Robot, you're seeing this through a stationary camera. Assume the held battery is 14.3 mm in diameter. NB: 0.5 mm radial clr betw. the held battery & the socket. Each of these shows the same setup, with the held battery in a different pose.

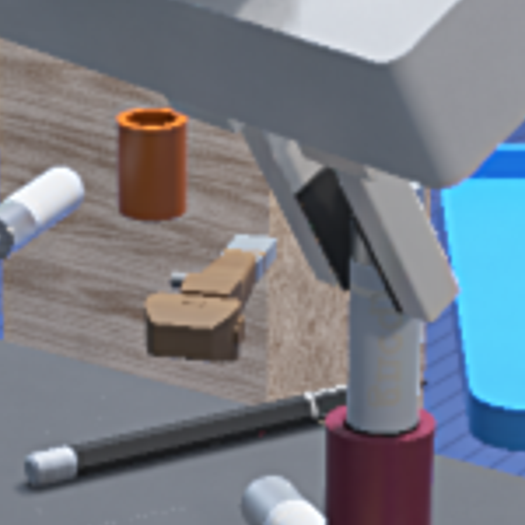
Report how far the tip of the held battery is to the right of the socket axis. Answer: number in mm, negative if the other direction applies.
0.3

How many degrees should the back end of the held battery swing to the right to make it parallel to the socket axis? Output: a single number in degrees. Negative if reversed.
0

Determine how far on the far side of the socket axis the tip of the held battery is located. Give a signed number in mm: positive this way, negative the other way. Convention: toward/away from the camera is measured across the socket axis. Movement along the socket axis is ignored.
-0.3
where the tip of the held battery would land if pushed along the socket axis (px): (382, 422)

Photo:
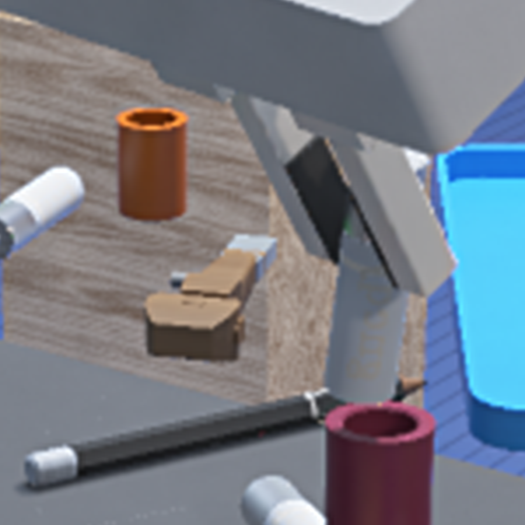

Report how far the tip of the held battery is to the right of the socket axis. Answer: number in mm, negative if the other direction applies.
-4.5

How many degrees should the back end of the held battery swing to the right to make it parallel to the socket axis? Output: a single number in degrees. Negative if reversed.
-6

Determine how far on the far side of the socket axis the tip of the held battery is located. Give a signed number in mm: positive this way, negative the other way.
-4.2
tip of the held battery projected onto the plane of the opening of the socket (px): (357, 429)

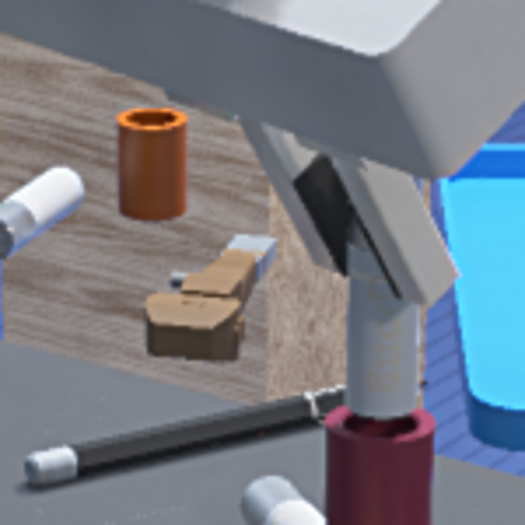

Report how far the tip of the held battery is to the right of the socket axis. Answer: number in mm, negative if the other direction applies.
0.0

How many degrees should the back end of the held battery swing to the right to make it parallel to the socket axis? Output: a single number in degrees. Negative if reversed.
0

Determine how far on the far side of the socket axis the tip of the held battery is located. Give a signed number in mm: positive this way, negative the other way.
0.4
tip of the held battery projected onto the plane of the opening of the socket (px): (380, 420)

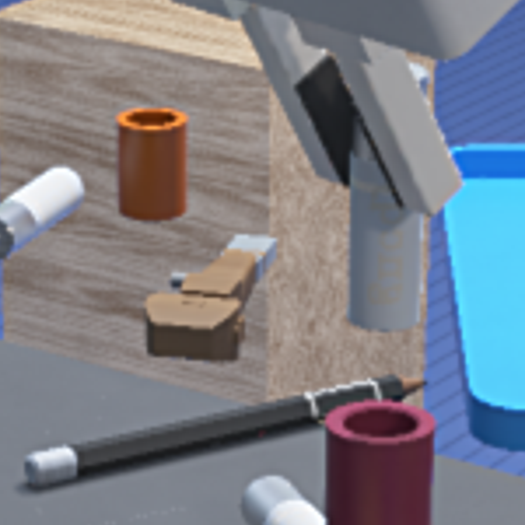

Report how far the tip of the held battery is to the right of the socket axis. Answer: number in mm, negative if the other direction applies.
0.0

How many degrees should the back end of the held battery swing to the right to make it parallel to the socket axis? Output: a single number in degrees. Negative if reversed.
0

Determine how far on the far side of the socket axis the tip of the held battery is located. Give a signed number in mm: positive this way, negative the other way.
0.0
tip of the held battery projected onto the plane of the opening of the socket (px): (380, 421)

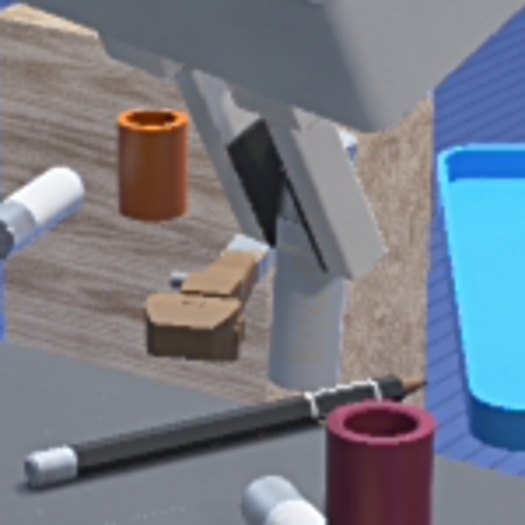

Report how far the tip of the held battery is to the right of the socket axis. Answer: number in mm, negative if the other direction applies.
-15.8

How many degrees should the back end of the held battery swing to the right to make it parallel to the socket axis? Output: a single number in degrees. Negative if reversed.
-3

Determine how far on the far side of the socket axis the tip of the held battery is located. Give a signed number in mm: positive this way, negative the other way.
4.0
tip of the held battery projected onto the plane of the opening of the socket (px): (301, 412)

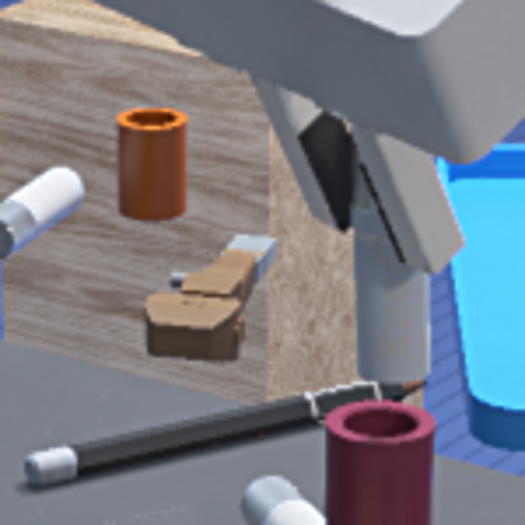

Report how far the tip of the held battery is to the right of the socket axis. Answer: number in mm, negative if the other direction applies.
2.4

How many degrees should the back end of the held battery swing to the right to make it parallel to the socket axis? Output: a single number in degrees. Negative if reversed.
3

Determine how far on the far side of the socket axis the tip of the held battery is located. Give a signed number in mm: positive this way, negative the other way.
-7.2
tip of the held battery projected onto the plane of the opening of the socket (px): (392, 435)
